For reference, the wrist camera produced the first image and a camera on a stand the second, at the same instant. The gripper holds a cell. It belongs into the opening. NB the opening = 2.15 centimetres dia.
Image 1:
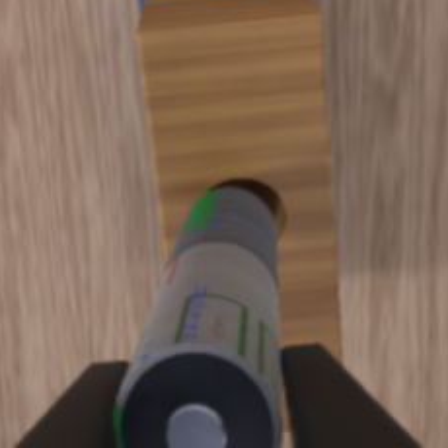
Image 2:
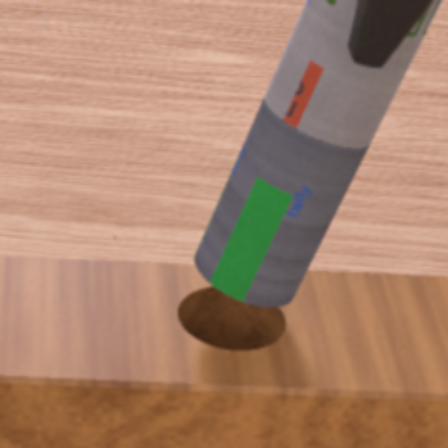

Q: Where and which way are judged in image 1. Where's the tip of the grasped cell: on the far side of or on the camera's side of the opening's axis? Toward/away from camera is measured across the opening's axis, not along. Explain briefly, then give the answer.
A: Image 1: tip at [229, 233], opening at [240, 219]
Image 2: tip at [243, 277], opening at [231, 317]
Let g be the gap along the axis, d the offset away from image 1's camera, and s the offset to the right in image 1
s ≈ -2.8 mm
In image 1 it looks 2.9 mm out along the axis: 0.54 g + 0.84 d + 0.01 s = 2.9
In image 2 it looks 8.0 mm out along the axis: 0.81 g - 0.1 d - 0.57 s = 8.0
Solving: g = 7.7 mm, d = -1.5 mm
=> camera's side
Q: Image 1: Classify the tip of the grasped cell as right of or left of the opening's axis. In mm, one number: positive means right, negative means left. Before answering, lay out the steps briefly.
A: Tip at [229, 233], opening at [240, 219]
Gap along the axis ≈ 7.7 mm
Pushed straight in, it lands at [228, 214]
Its miss has a component of 11.8 px left
Scale that way ≈ 4.27 px/mm
Offset = 11.8 / 4.27 = 2.8 mm
=> -2.8
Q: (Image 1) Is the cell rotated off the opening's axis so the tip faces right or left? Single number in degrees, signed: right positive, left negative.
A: 4
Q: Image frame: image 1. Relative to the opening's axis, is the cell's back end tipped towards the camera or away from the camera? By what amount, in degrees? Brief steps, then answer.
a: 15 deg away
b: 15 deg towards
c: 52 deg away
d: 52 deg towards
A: If it were straight, the cell would be seen about 34° from end-on
It's seen about 19° from end-on
Its back end leans 34 - 19 = 15° towards the camera, so its tip points away from the camera
=> b
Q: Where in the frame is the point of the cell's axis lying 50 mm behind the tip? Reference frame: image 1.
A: [210, 347]
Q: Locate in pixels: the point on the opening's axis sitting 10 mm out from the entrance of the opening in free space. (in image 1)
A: [243, 244]
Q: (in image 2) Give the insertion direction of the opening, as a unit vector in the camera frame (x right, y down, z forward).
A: [-0.07, 0.75, 0.66]
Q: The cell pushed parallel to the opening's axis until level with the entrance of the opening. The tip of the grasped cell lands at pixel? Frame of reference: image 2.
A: [237, 309]
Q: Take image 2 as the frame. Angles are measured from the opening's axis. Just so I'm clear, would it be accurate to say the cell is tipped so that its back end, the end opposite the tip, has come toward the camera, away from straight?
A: No
